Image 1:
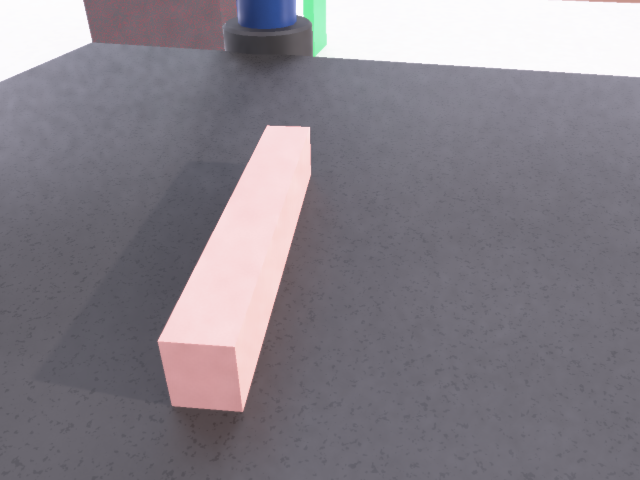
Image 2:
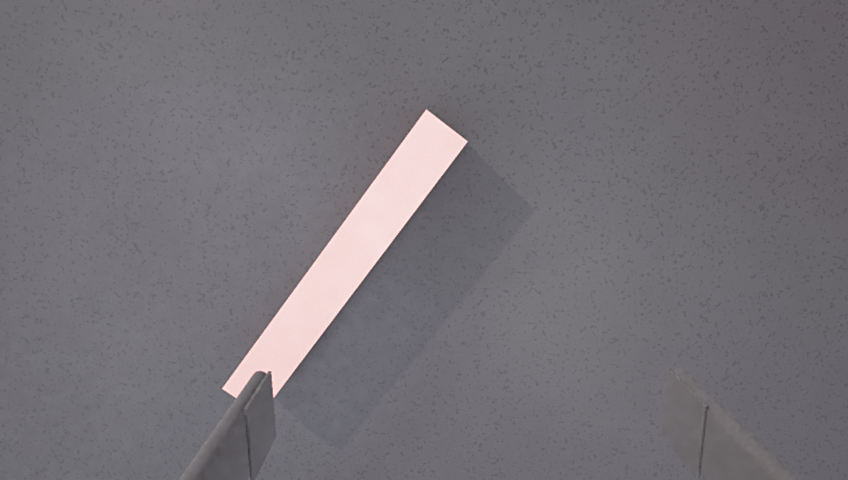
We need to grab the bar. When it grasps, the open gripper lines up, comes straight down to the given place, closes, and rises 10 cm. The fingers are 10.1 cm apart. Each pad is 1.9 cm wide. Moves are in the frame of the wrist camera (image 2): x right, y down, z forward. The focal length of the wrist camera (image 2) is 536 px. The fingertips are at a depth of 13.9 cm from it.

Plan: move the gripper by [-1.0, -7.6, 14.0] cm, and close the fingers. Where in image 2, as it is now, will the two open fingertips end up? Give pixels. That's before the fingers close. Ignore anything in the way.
[329, 175] and [523, 173]

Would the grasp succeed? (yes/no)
yes

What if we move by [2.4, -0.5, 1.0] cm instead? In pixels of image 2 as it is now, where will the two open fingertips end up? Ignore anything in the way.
[370, 374] and [736, 372]

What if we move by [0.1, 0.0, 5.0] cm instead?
[315, 360] and [602, 358]

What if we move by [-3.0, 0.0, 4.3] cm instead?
[223, 364] and [519, 362]

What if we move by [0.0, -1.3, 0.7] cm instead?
[281, 348] and [652, 346]
